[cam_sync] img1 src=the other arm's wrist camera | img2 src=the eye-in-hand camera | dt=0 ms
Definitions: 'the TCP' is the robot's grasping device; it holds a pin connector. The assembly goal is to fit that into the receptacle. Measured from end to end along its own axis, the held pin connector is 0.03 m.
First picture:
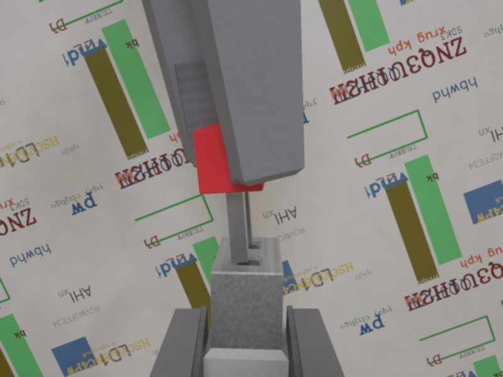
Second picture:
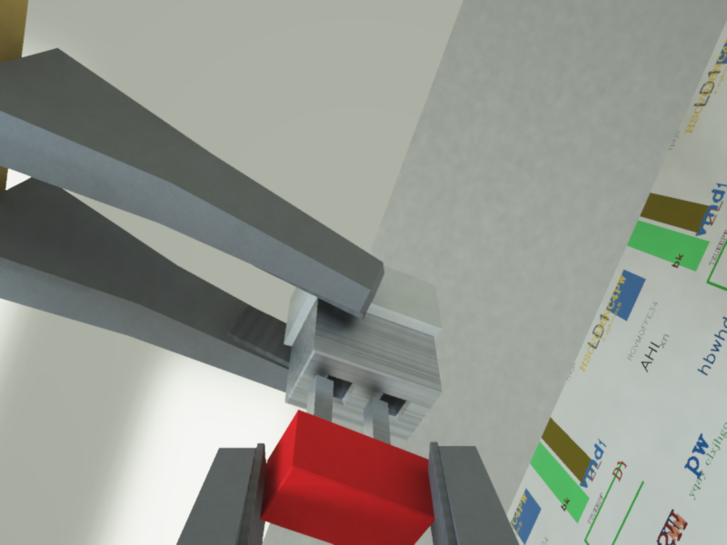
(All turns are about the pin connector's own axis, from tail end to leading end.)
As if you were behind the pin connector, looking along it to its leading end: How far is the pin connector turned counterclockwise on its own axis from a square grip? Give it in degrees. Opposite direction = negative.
-27
